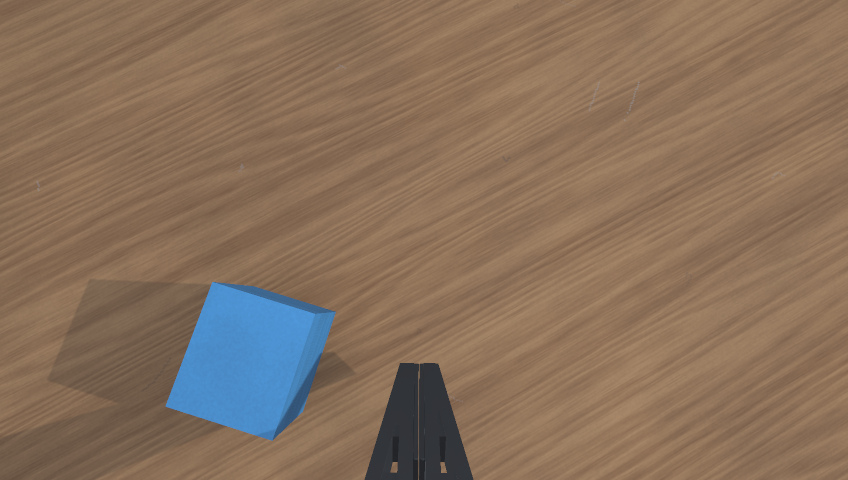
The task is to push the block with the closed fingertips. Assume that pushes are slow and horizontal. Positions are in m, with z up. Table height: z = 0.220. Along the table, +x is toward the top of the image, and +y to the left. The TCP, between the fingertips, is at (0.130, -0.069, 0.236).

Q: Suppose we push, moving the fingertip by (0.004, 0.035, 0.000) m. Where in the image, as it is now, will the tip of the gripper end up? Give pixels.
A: (292, 358)

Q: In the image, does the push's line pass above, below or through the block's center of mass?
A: Through it

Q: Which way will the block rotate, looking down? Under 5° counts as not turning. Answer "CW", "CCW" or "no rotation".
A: no rotation
